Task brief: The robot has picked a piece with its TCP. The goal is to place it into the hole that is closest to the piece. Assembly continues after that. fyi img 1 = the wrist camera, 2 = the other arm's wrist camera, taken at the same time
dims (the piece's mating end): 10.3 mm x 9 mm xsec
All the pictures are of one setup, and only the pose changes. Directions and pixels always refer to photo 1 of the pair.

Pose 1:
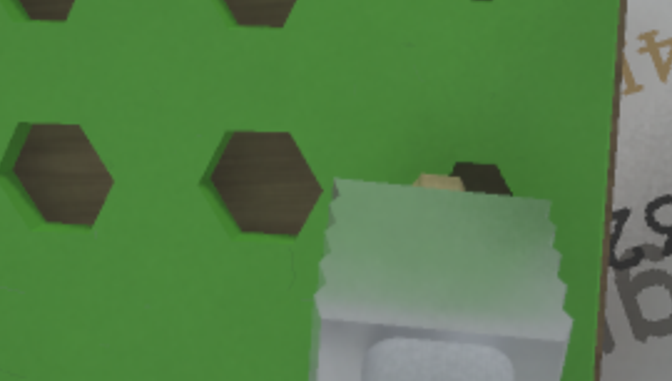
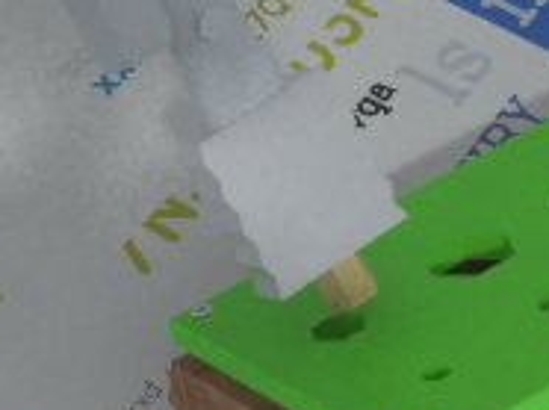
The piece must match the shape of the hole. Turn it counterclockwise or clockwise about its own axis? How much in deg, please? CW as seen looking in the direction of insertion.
6 deg counterclockwise
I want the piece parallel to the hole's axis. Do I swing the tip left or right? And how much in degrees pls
7 deg right
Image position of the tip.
(437, 203)
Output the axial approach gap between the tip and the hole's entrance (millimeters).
3.1

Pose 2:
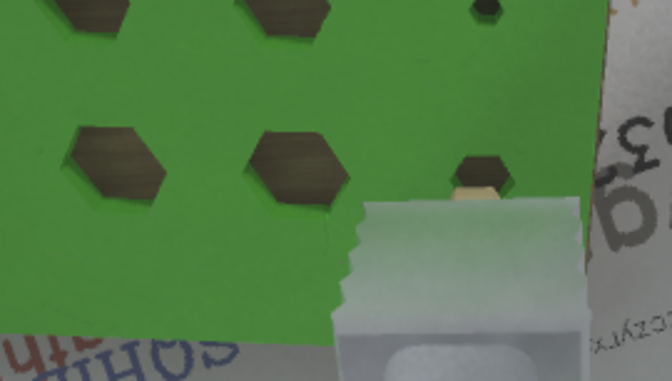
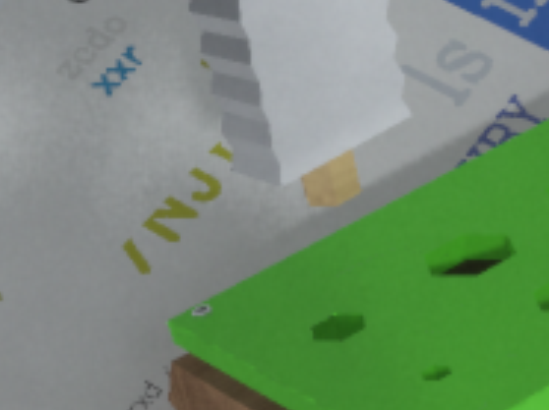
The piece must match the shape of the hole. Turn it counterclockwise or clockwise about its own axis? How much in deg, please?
3 deg clockwise
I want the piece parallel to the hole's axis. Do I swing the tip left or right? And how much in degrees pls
0 deg
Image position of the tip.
(475, 215)
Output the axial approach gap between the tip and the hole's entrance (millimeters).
29.1

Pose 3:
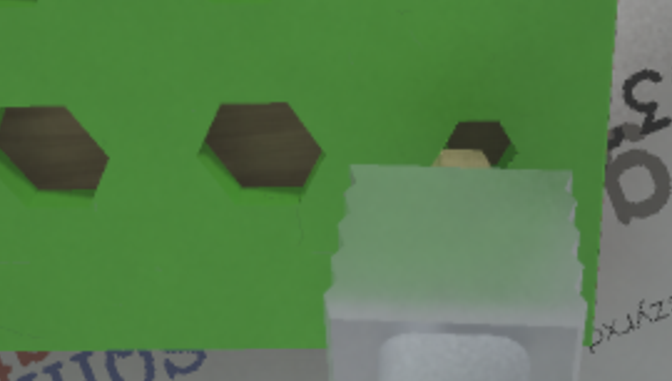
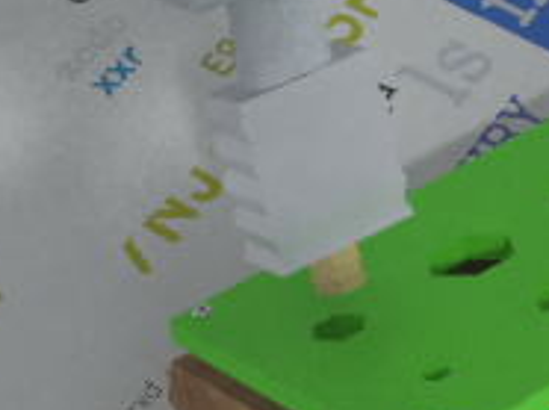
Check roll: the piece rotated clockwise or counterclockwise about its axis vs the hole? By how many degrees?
2 deg clockwise
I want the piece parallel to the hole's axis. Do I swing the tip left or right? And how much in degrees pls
1 deg left
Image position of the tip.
(461, 177)
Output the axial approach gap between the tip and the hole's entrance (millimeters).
7.8
